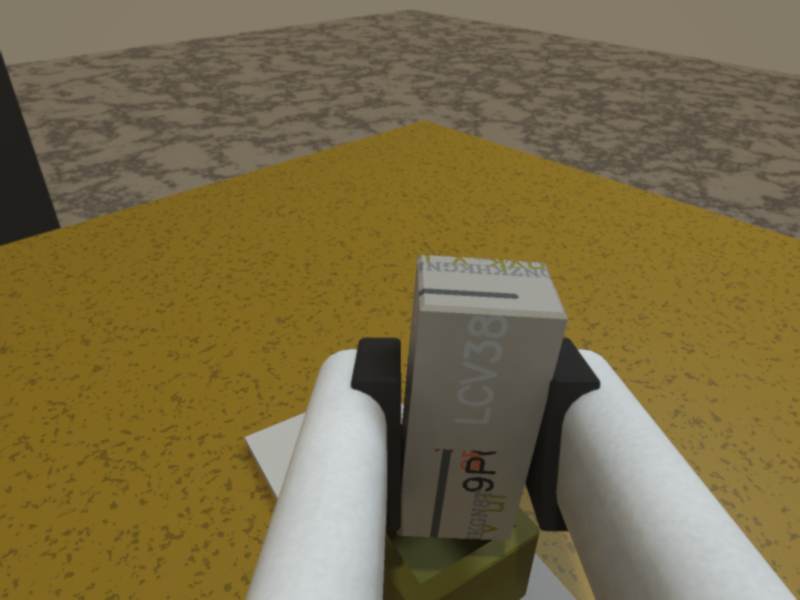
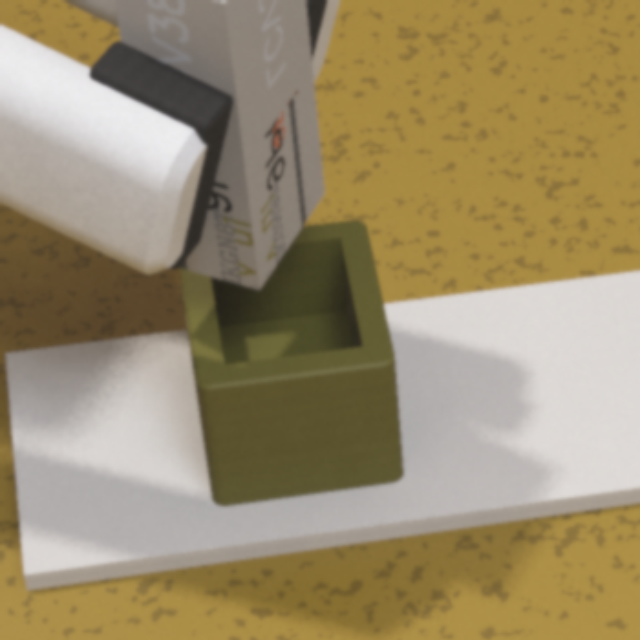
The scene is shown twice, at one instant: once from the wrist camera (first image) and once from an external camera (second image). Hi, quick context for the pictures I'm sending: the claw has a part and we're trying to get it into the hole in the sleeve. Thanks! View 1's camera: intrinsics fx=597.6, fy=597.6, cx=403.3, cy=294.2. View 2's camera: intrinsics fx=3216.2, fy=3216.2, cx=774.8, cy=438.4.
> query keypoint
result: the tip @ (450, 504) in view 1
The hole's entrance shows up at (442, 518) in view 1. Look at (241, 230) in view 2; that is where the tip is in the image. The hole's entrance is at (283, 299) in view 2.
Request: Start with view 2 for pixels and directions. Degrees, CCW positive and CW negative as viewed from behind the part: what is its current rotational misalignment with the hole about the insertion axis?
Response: -32°

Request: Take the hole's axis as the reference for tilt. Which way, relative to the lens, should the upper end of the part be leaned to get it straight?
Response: Away from the lens

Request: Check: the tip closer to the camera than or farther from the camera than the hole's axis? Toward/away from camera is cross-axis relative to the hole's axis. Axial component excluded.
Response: farther

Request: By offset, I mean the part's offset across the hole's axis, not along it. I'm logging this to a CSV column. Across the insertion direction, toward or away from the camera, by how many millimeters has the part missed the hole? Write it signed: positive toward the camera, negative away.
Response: -1.9

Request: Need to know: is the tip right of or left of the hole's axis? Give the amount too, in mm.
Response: left, 4.5 mm

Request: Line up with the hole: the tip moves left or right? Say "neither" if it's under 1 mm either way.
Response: right

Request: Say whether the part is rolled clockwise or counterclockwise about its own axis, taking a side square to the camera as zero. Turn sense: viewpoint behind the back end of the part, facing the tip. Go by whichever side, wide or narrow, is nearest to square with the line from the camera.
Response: clockwise
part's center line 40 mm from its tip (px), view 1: (480, 324)
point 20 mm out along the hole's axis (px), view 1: (448, 449)
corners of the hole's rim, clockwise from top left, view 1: (371, 511), (461, 465), (515, 526), (420, 583)
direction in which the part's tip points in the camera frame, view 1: [-0.07, 0.85, 0.53]
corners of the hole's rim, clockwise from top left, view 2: (207, 254), (340, 237), (363, 346), (224, 364)
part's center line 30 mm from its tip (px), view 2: (218, 50)
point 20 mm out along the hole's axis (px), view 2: (271, 180)
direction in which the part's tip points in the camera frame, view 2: [-0.03, 0.69, 0.73]
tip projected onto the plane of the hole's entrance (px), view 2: (248, 294)
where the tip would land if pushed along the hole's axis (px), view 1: (447, 540)
